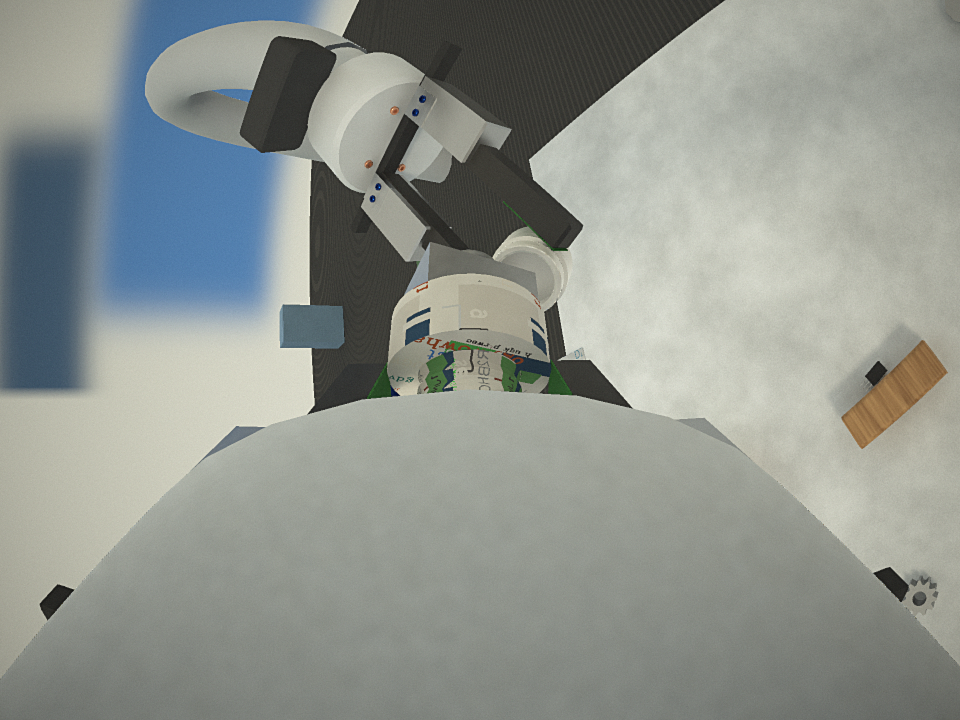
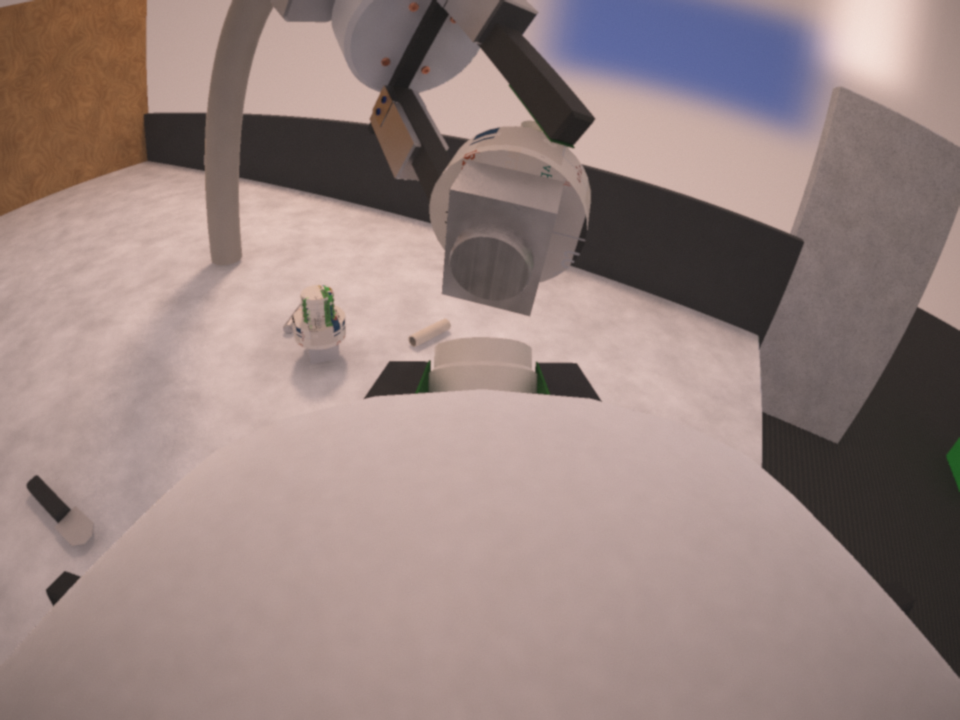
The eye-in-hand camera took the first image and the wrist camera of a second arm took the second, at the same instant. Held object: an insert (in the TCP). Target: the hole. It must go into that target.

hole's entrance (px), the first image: (524, 281)
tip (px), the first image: (467, 271)
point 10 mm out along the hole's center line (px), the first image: (519, 290)
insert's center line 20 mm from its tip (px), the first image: (468, 312)
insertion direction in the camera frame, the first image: [0.29, -0.51, 0.81]
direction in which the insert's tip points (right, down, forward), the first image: [-0.03, -0.84, 0.53]
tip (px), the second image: (488, 270)
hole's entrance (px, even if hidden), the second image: (483, 348)
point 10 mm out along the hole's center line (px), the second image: (483, 318)
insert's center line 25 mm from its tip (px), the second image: (505, 224)
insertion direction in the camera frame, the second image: [-0.01, 0.98, -0.20]
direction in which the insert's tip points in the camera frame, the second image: [-0.24, 0.74, -0.63]
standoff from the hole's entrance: 19 mm
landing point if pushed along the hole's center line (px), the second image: (488, 332)
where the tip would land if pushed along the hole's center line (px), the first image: (481, 255)
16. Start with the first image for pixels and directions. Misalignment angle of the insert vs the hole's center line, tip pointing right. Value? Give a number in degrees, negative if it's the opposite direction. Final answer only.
-17
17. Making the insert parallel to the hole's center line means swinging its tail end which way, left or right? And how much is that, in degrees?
17° left
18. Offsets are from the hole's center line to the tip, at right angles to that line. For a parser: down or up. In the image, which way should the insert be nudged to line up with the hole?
down
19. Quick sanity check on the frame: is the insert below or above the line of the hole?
Above
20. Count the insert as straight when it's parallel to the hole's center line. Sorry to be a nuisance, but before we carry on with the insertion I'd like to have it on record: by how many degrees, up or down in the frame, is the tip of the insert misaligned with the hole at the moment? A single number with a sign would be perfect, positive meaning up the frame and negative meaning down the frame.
+26°
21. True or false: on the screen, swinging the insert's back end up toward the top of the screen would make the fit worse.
False
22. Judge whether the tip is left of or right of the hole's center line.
left
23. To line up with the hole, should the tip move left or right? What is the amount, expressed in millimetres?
18 mm right
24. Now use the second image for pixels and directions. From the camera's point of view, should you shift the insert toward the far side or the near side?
The far side
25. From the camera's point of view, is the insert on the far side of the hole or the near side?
The near side
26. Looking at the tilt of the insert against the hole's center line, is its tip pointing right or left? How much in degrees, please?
13° left
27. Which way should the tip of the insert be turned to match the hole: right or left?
Right
